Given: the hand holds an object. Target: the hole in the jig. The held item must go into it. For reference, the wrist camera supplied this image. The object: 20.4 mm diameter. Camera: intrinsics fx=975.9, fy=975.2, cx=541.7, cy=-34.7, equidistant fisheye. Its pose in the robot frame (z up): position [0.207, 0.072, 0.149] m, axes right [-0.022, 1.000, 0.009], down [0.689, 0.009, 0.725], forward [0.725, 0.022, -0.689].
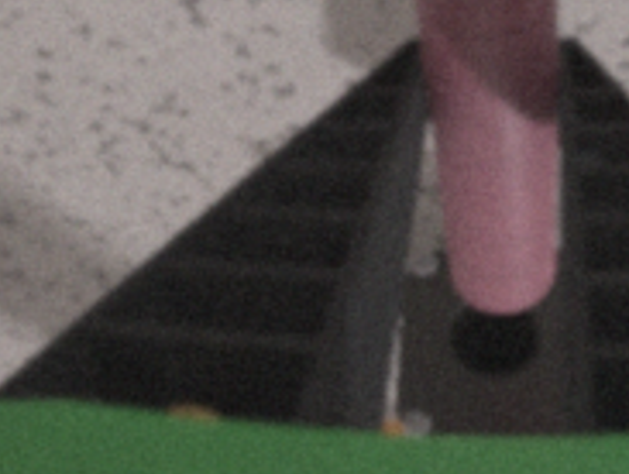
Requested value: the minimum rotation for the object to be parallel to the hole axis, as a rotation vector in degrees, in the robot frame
[0, 6, 0]

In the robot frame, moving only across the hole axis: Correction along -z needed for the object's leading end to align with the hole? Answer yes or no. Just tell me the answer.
Yes

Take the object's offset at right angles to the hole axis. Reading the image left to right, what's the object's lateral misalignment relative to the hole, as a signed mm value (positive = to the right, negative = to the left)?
+3.4 mm

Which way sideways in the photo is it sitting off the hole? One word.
right

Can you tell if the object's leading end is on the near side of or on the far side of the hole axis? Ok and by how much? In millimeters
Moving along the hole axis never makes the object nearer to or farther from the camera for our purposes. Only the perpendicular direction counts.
Near side, 5.0 mm

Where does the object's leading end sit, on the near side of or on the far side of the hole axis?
Near side

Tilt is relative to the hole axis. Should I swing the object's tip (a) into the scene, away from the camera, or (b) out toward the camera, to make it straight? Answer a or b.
a

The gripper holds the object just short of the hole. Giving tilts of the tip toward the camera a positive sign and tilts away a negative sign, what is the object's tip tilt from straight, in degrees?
+6°

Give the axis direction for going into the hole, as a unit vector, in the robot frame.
[1.00, 0.03, 0.00]

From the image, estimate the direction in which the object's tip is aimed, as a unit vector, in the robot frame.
[0.99, 0.02, 0.10]

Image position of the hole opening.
(494, 333)

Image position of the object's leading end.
(502, 271)

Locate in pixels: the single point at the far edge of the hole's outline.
(490, 294)

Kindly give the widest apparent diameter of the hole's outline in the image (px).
87 px

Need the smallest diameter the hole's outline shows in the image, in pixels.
78 px

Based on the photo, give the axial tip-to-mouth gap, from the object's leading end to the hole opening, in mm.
44.5 mm

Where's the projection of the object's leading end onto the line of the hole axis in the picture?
(483, 251)

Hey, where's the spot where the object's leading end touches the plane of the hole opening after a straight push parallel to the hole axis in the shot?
(510, 350)

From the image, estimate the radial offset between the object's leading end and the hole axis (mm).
6.0 mm

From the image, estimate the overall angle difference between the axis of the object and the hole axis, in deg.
6°
